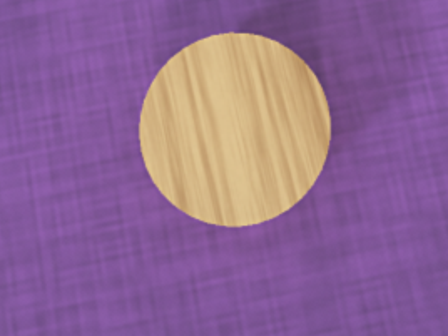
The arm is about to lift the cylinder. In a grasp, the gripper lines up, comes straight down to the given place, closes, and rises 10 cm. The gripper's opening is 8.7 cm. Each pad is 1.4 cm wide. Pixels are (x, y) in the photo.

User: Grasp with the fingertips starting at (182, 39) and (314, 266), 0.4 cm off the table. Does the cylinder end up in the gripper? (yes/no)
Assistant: yes
